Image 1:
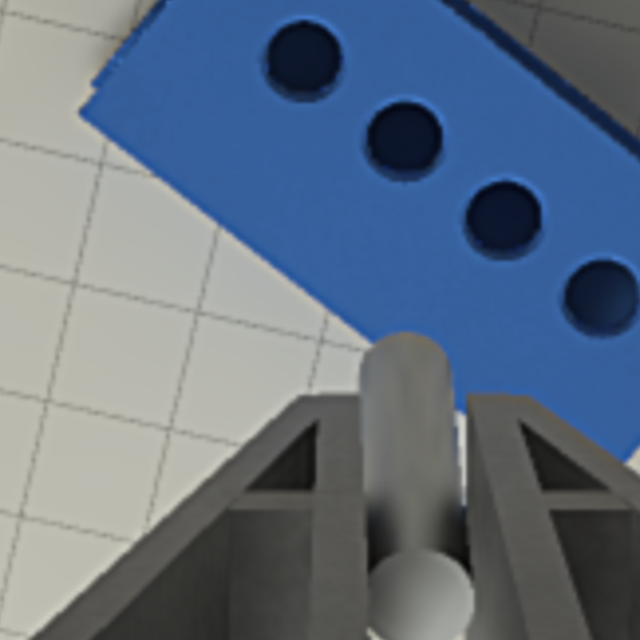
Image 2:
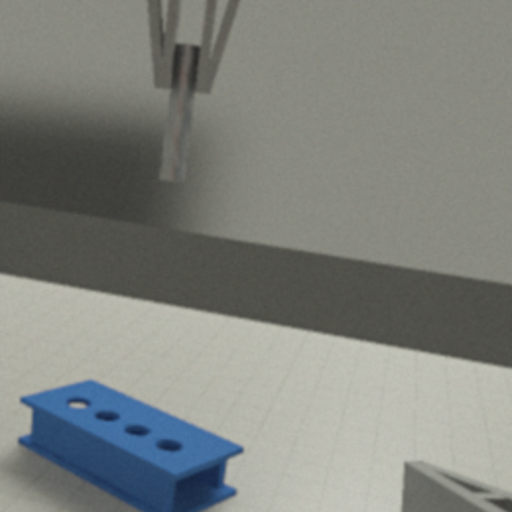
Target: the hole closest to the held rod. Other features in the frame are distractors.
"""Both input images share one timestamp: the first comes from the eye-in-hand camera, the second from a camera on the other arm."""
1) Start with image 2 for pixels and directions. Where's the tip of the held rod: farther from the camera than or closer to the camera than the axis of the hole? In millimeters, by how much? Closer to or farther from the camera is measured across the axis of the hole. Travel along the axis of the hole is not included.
0.1 mm closer
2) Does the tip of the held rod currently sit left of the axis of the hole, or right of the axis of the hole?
Right
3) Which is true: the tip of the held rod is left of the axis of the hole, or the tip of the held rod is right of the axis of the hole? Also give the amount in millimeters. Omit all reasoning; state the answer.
1.7 mm right
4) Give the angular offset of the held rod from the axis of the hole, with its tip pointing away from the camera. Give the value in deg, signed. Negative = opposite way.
-4.1
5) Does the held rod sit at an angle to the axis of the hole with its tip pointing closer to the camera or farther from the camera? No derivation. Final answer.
Closer
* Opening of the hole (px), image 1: (405, 139)
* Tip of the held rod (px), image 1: (405, 376)
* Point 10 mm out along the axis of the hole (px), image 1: (407, 165)
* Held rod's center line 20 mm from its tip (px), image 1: (412, 502)
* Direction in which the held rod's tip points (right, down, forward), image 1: [0.00, -0.29, 0.96]
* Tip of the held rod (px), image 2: (172, 180)
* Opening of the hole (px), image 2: (136, 429)
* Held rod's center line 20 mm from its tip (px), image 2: (181, 99)
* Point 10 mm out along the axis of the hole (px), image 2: (140, 397)
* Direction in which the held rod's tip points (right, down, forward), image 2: [-0.11, 0.96, 0.27]
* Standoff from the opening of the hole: 70.6 mm
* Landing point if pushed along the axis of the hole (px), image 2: (142, 430)
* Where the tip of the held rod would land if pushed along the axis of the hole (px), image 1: (387, 138)
